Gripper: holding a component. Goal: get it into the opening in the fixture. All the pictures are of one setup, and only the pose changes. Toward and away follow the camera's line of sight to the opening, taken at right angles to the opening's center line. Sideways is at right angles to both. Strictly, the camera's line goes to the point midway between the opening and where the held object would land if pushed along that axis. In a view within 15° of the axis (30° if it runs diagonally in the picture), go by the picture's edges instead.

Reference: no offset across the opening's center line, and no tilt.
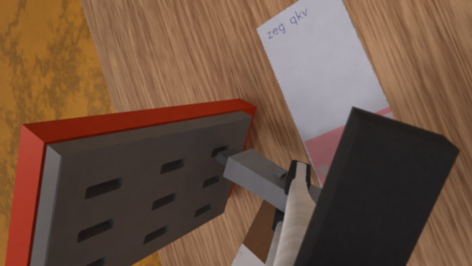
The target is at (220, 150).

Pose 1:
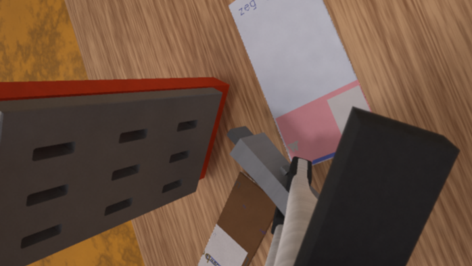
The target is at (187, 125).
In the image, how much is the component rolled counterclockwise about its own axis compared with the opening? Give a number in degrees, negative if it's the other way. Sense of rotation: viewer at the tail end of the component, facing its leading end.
0.0

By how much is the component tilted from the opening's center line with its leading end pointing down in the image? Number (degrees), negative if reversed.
-17.3

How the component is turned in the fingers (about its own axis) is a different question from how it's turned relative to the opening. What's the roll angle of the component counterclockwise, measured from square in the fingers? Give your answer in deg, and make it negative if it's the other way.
-0.3

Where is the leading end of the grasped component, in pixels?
(236, 130)

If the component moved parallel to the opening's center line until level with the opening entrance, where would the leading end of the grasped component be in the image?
(203, 112)
